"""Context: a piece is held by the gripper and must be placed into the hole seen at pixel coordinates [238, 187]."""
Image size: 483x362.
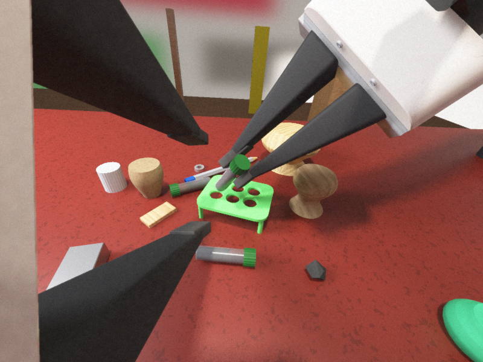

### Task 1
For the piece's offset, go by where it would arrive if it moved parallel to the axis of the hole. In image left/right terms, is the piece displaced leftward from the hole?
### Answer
Yes
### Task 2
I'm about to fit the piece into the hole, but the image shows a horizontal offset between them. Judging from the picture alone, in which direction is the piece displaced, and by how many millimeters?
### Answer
Left, 21.8 mm.
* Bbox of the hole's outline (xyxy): [232, 183, 244, 191]
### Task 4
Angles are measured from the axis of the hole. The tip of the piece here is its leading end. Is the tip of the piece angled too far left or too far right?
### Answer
Too far left
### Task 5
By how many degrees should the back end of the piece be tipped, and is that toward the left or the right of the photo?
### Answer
24°, toward the left.
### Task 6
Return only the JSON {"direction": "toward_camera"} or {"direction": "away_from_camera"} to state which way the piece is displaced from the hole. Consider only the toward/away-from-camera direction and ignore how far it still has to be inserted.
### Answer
{"direction": "toward_camera"}
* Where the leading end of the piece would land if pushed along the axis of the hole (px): [219, 196]
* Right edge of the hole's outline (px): [244, 187]
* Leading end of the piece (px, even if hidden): [219, 187]
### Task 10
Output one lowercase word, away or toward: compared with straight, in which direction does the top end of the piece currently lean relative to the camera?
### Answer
toward
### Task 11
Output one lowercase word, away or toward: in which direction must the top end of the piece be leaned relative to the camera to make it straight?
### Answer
away
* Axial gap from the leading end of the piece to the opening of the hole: 13.9 mm
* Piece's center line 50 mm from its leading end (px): [240, 164]
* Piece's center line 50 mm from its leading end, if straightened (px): [219, 146]
